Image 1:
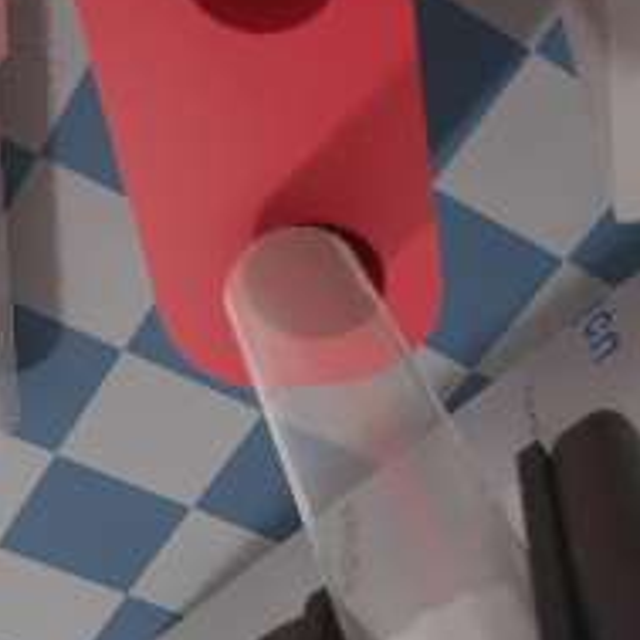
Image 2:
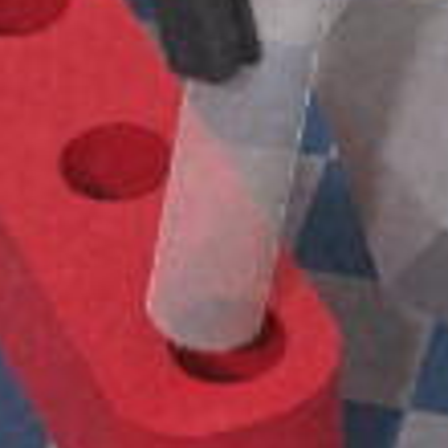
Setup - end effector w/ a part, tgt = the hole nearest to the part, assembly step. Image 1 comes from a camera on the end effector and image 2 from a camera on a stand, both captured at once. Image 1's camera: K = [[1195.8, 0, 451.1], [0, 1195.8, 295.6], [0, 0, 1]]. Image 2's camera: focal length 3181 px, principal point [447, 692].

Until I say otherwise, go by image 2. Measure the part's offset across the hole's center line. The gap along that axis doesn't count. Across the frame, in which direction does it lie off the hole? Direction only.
left
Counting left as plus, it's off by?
2.8 mm
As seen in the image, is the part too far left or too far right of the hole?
Too far left
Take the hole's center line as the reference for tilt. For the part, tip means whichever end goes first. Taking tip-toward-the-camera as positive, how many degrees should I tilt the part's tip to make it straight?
-8 degrees
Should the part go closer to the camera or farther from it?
Closer
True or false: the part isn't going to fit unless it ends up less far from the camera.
True
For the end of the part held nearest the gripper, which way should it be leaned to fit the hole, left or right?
left
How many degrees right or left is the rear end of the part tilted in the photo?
13° right.
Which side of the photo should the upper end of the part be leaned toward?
The left.
